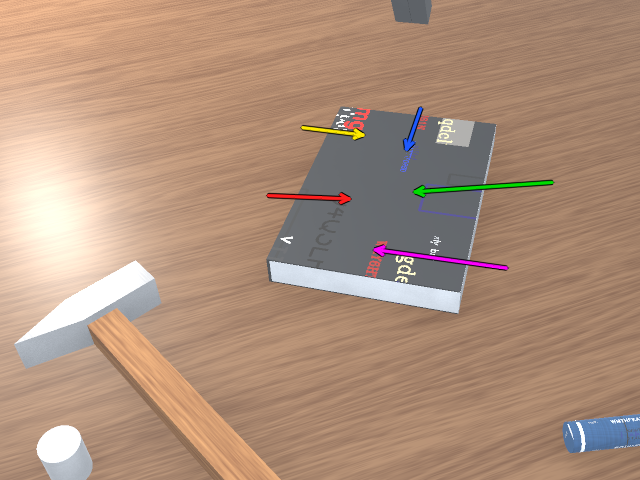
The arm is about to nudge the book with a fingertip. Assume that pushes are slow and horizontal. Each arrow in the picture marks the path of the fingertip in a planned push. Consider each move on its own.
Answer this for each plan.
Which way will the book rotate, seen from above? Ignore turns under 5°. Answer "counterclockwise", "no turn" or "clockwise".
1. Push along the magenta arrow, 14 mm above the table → clockwise
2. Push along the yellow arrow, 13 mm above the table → clockwise
